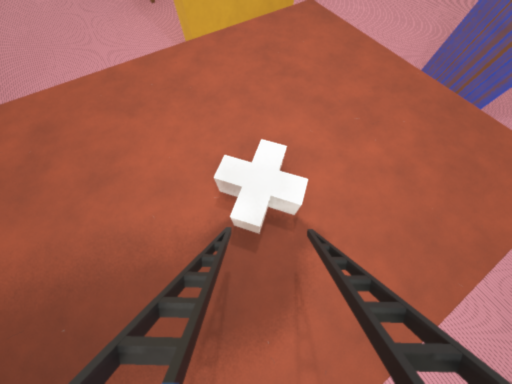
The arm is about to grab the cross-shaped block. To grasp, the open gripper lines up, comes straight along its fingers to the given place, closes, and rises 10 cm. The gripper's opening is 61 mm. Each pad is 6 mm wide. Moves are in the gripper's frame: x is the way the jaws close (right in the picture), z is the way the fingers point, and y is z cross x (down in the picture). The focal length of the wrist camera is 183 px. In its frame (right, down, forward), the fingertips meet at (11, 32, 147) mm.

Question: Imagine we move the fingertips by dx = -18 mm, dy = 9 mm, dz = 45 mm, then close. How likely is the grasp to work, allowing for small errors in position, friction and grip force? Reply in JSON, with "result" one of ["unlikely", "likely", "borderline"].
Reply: {"result": "likely"}

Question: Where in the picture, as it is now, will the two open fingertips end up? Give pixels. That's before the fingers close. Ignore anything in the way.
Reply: (220, 221) and (278, 222)

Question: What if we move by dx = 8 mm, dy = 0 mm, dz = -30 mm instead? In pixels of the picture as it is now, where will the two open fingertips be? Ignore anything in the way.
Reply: (237, 249) and (332, 251)

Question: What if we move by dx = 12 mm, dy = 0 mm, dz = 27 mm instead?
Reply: (247, 219) and (311, 220)

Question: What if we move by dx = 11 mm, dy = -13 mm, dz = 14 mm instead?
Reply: (246, 210) and (317, 211)
